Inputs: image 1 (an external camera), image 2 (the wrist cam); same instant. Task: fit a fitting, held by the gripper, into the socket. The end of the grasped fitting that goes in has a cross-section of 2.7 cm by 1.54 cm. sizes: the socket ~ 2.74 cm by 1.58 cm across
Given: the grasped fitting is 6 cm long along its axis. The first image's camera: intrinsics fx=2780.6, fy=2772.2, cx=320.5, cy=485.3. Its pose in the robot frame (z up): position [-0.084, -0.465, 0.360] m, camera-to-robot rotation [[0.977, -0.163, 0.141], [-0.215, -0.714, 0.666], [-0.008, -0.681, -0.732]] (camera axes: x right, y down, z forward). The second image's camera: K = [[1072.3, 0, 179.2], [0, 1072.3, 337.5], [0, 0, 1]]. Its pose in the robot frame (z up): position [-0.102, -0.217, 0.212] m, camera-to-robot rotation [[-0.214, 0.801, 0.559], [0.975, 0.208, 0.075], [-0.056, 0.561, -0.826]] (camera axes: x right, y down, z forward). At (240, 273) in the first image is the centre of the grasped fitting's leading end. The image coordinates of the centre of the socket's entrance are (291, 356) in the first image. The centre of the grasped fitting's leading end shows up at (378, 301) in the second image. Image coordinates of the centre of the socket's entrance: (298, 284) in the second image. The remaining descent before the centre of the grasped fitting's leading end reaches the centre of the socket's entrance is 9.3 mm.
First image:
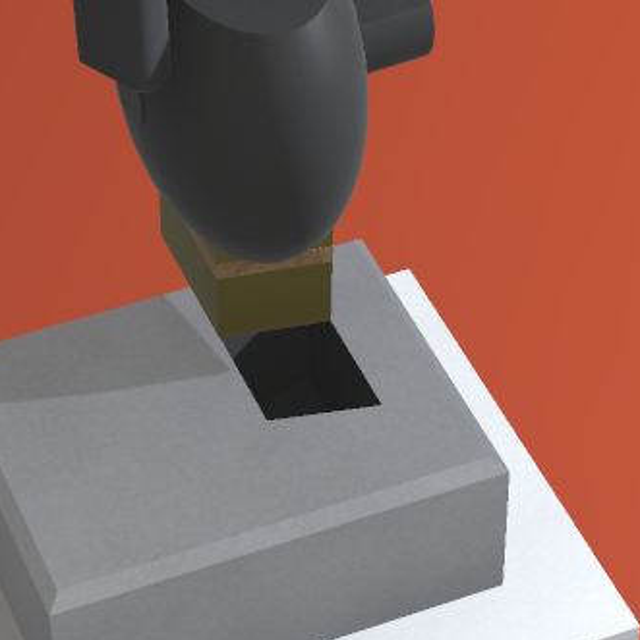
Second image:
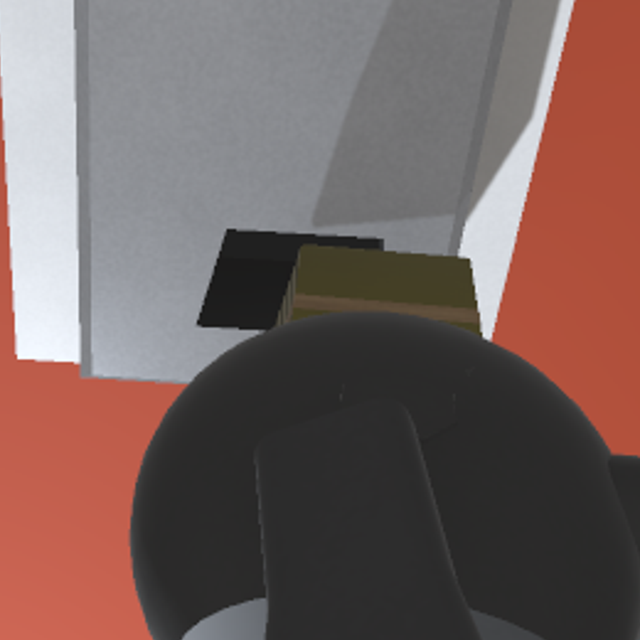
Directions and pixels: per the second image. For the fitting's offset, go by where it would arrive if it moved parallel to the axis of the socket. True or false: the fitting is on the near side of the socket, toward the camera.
True
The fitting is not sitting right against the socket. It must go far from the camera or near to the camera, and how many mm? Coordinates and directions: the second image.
Far from the camera, by 1.6 mm.
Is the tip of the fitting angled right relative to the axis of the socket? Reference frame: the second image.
yes
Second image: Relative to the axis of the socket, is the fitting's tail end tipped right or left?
left
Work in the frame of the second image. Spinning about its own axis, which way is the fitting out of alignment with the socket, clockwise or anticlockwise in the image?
It's out anticlockwise.
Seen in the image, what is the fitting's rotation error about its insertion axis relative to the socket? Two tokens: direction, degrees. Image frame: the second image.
anticlockwise 2
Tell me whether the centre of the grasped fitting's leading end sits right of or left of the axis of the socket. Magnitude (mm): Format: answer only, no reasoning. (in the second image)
9.9 mm right
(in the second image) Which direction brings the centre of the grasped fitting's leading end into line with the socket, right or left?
left
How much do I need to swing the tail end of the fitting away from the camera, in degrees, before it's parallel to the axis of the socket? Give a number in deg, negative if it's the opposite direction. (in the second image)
2
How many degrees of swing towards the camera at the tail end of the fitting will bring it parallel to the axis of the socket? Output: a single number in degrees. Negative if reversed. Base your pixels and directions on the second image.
-2
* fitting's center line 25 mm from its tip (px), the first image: (238, 148)
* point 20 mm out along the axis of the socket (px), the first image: (289, 251)
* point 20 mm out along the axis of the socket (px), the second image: (304, 371)
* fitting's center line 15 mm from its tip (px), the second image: (378, 368)
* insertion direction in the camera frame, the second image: [0.06, -0.56, 0.83]
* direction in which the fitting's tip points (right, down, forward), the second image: [0.15, -0.54, 0.83]
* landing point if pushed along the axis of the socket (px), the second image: (371, 264)
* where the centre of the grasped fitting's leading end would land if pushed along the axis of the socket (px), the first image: (242, 321)
